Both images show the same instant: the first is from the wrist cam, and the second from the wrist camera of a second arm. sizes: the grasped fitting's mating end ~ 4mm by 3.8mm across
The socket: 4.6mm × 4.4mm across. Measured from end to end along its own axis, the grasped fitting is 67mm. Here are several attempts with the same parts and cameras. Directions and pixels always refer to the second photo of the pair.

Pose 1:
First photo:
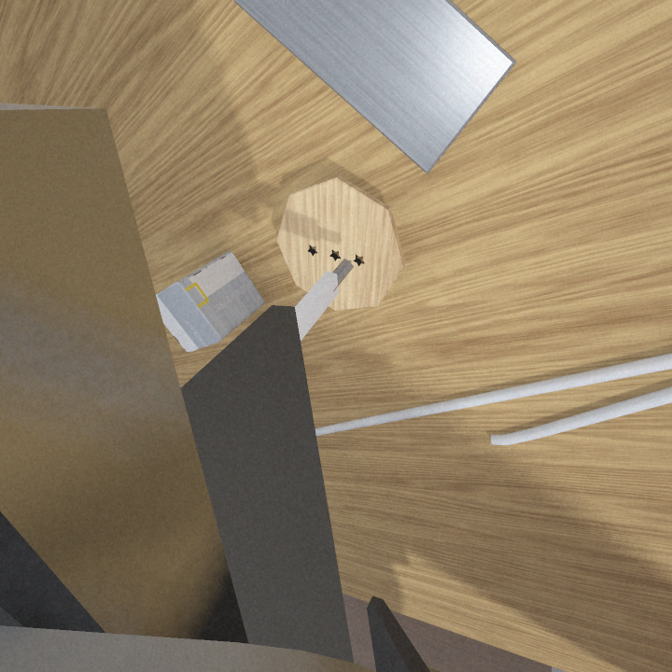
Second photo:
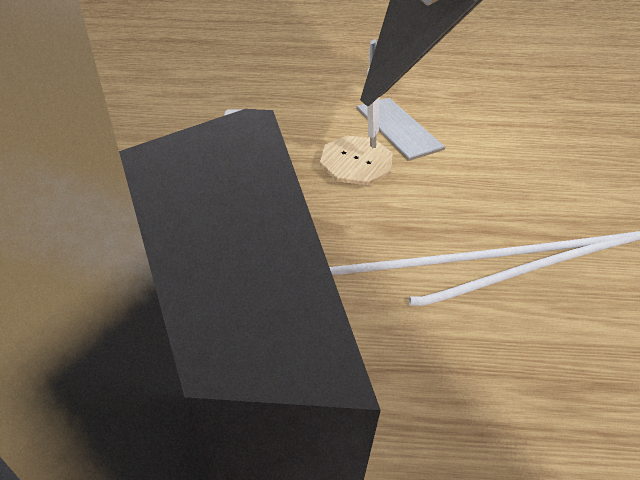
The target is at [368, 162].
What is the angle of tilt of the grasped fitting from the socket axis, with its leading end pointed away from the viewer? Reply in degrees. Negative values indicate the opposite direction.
8

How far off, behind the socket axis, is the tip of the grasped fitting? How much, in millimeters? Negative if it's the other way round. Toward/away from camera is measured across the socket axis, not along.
3.1
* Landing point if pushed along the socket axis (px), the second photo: [371, 159]
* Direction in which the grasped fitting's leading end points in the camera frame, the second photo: [0.12, 0.55, 0.82]
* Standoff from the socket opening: 10.2 mm

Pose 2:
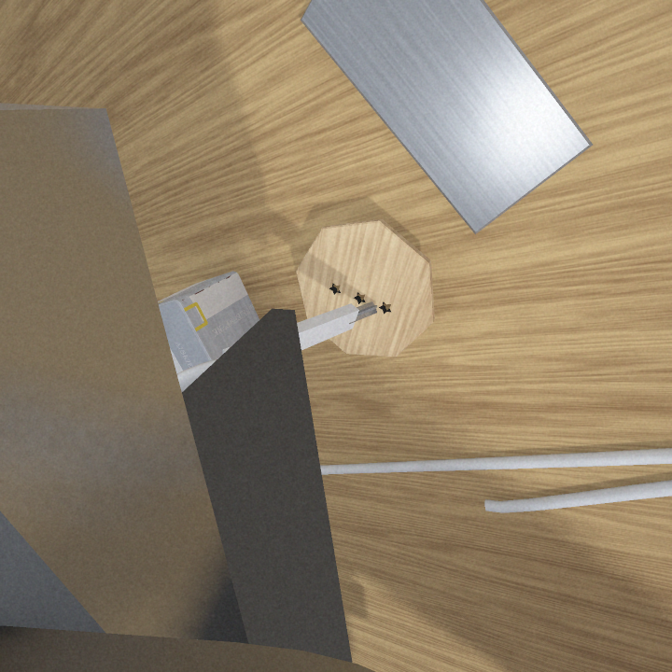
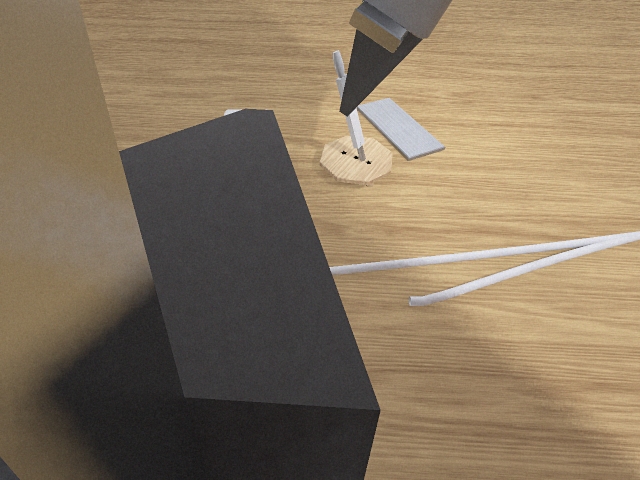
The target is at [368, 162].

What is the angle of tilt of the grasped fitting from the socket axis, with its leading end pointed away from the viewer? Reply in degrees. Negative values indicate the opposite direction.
-8

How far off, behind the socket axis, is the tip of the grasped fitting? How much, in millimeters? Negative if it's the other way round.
0.5
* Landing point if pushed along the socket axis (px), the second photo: [362, 161]
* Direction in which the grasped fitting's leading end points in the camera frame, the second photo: [0.29, 0.75, 0.59]
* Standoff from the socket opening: 0.9 mm

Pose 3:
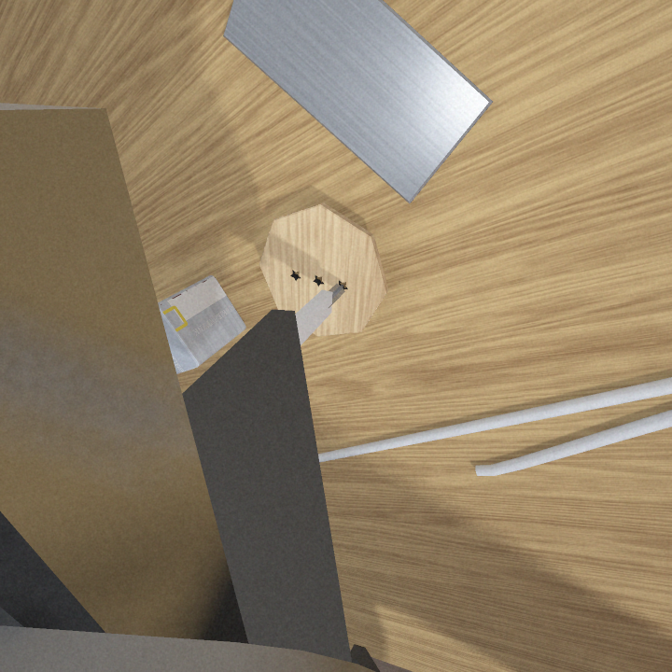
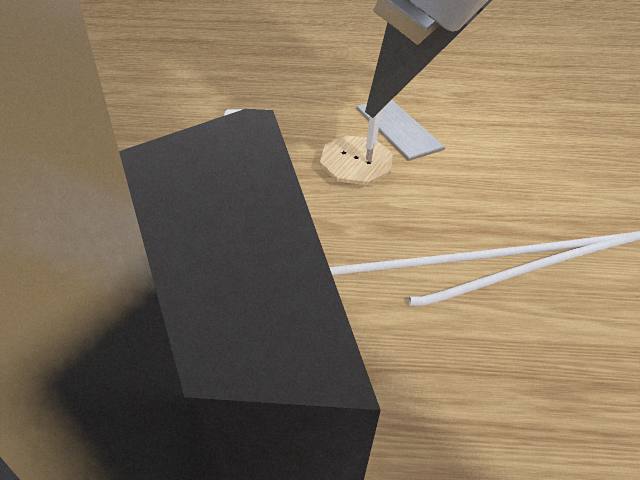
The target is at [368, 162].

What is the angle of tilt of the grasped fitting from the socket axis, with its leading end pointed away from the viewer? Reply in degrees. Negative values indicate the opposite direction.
0

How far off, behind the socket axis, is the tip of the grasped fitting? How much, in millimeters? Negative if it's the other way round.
0.0
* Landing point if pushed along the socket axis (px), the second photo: [368, 162]
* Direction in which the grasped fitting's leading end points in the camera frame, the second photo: [-0.01, 0.65, 0.76]
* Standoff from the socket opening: 2.0 mm

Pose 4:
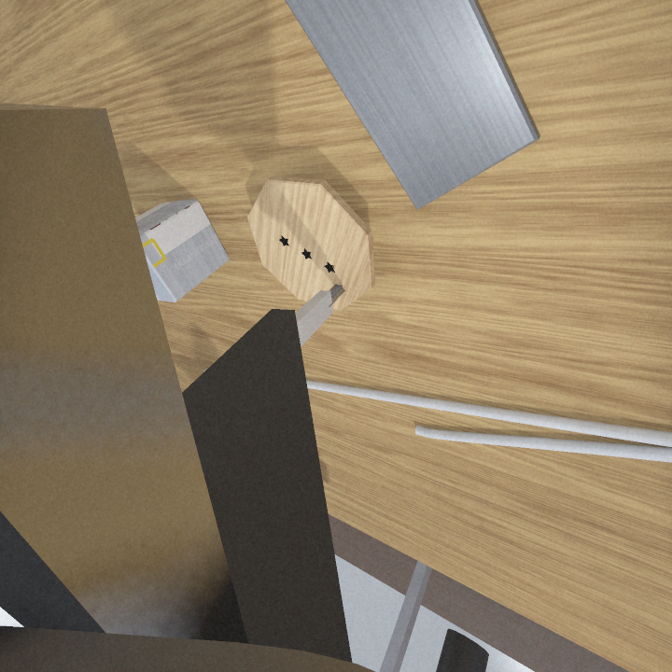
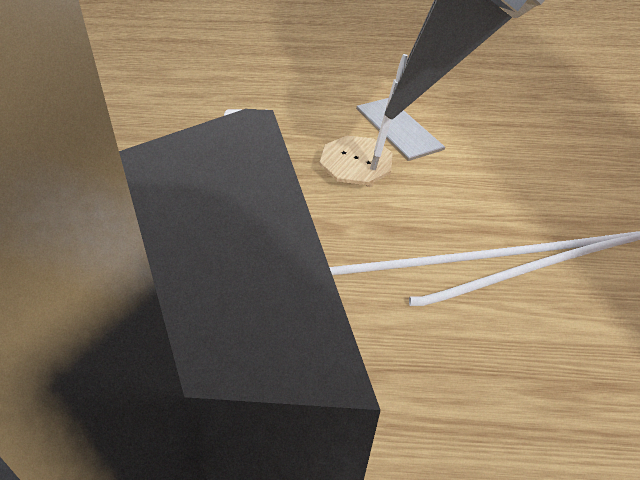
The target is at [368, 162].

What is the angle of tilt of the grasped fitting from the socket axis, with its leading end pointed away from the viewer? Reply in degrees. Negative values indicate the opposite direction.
-14

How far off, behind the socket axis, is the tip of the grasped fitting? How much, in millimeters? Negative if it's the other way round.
-7.2
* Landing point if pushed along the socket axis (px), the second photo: [372, 170]
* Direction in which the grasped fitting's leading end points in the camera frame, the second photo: [-0.17, 0.79, 0.59]
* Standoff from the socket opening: 0.7 mm

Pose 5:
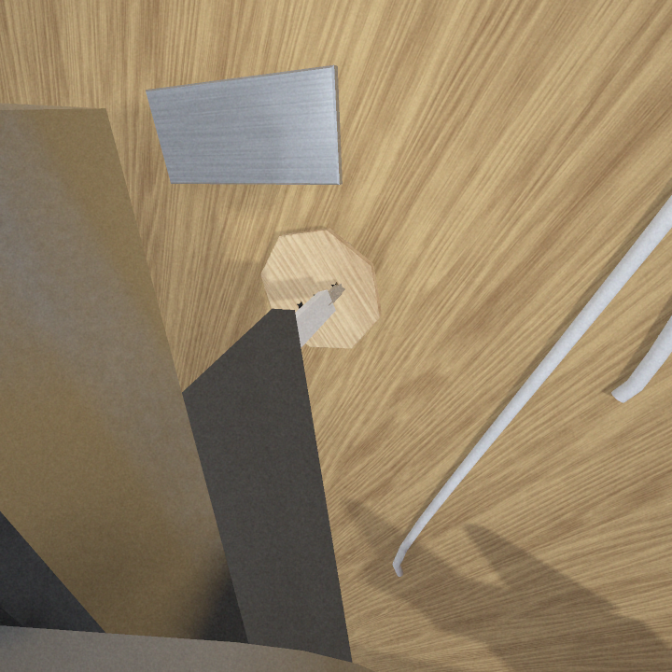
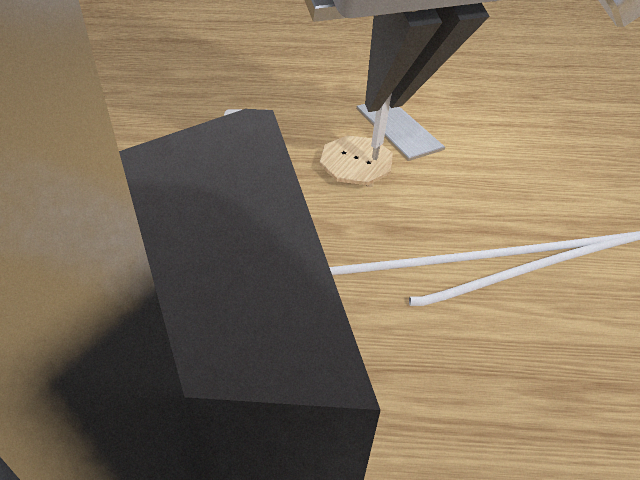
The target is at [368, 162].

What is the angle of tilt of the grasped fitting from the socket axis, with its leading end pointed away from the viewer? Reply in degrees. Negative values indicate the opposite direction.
0

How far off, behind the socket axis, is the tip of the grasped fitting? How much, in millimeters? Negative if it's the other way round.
-1.5
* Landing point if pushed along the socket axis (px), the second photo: [373, 164]
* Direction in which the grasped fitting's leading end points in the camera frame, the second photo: [-0.01, 0.65, 0.76]
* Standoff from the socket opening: 4.6 mm

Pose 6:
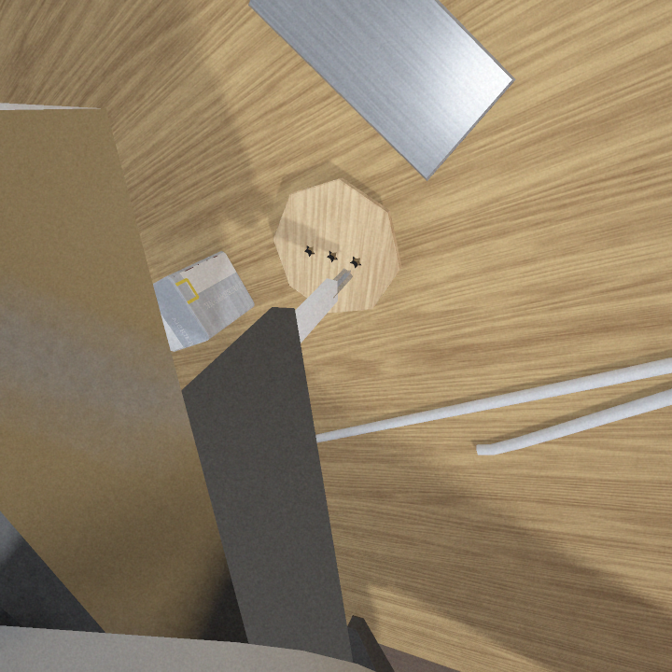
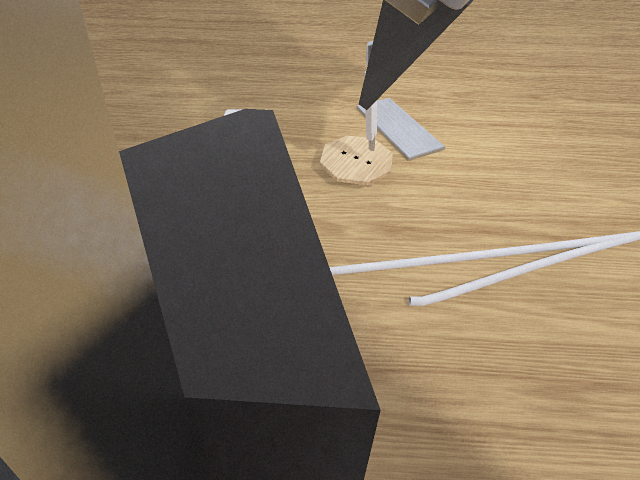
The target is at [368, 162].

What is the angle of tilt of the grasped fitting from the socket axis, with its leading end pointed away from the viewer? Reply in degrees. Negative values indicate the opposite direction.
7

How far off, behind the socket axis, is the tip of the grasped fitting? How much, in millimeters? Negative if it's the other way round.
-0.4
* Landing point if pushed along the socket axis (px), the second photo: [370, 163]
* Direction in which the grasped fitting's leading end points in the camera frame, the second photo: [0.13, 0.56, 0.82]
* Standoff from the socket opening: 10.4 mm
